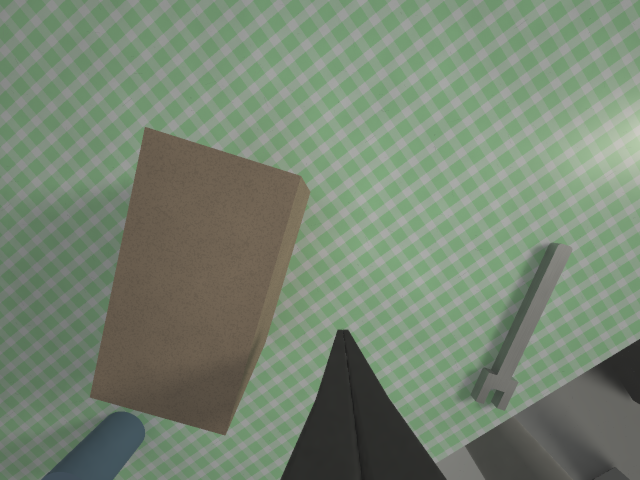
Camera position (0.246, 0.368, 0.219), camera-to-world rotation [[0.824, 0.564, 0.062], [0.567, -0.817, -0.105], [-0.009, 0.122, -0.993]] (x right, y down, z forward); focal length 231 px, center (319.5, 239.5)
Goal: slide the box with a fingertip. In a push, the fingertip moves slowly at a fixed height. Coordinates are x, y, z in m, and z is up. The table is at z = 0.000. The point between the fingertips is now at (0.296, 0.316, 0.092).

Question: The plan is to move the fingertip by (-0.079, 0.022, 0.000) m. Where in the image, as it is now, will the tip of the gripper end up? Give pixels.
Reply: (247, 226)

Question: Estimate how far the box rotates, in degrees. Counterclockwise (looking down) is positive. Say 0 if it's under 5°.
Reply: 18

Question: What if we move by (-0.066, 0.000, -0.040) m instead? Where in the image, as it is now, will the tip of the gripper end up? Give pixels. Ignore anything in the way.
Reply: (264, 258)

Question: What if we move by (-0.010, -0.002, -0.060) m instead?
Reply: (325, 292)

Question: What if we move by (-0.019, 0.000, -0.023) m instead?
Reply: (316, 302)

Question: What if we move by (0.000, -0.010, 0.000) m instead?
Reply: (332, 348)
